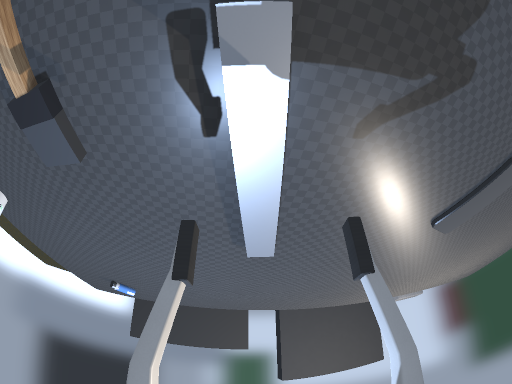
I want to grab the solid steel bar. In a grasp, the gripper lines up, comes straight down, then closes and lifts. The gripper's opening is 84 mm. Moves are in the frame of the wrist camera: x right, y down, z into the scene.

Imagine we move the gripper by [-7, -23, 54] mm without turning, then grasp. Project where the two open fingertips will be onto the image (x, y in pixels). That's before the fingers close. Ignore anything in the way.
[205, 186] and [310, 185]

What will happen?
It's held firmly, and lifts cleanly.

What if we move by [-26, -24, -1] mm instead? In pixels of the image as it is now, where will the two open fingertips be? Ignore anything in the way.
[154, 183] and [301, 180]

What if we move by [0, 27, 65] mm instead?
[217, 245] and [314, 243]

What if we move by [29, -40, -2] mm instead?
[249, 152] and [387, 155]

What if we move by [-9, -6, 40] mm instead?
[199, 208] and [312, 207]
